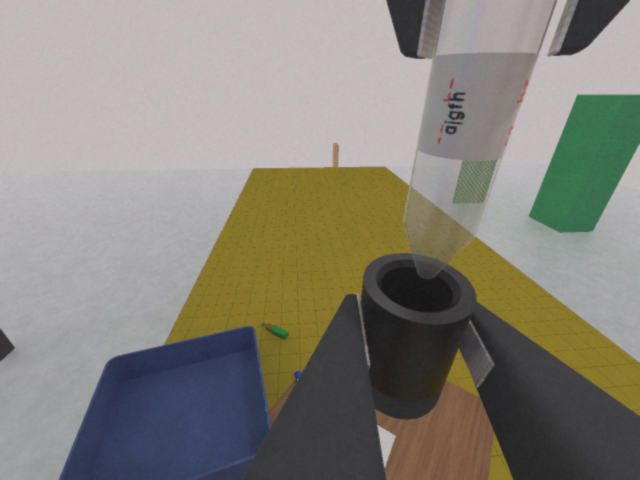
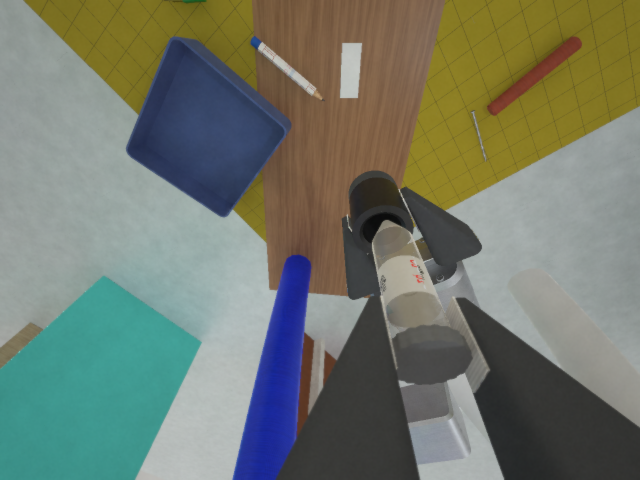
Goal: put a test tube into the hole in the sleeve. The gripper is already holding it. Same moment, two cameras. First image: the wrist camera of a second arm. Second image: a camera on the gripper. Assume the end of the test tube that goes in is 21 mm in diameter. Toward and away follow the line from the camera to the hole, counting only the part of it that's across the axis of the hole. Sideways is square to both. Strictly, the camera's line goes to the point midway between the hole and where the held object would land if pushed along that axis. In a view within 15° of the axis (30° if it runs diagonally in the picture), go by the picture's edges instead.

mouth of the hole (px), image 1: [417, 282]
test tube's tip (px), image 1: [425, 274]
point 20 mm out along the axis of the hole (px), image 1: [429, 229]
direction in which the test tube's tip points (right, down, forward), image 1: [-0.01, 0.86, 0.51]
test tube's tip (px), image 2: [386, 224]
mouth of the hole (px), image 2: [382, 232]
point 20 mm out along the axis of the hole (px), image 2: [388, 253]
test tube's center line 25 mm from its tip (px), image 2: [394, 251]
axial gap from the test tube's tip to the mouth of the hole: 0.2 mm
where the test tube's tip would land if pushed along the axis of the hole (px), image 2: [386, 223]
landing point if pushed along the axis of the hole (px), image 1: [425, 274]

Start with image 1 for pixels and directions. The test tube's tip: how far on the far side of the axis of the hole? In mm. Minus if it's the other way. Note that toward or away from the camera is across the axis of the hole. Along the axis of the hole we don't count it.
5.5

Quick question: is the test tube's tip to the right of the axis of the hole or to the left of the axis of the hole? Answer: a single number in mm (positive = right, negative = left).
2.0

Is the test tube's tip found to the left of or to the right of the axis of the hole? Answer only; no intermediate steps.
right

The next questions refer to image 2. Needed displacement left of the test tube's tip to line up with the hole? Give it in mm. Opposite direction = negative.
3.3

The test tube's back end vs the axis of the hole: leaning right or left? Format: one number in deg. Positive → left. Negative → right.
0
